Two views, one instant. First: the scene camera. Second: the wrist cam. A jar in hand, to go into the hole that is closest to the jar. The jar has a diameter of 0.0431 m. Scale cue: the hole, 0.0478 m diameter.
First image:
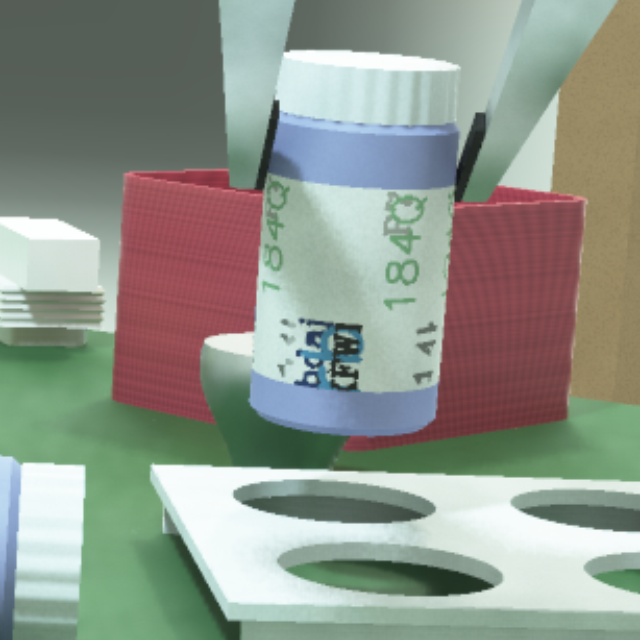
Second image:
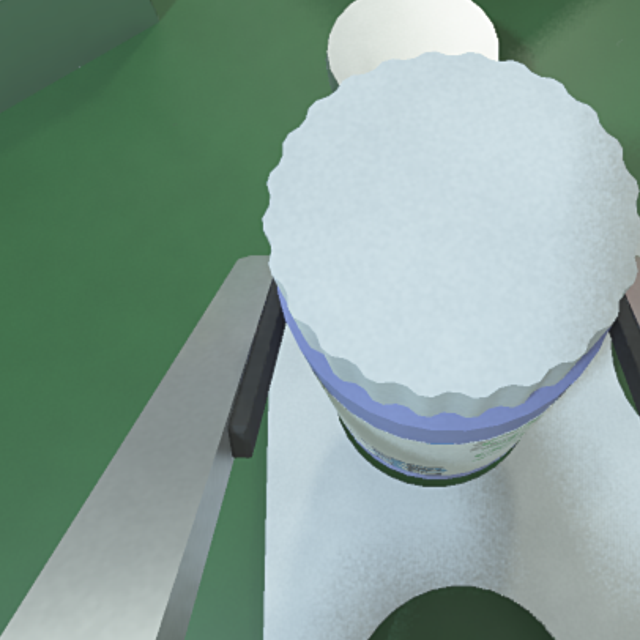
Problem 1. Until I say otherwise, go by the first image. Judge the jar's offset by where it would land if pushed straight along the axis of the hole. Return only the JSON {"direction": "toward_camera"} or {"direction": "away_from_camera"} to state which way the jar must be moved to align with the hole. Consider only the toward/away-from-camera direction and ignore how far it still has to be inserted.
{"direction": "away_from_camera"}
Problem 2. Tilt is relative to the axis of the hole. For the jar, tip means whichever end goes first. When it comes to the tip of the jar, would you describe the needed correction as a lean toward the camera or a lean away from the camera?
Toward
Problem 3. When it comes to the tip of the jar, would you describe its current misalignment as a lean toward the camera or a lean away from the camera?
Away
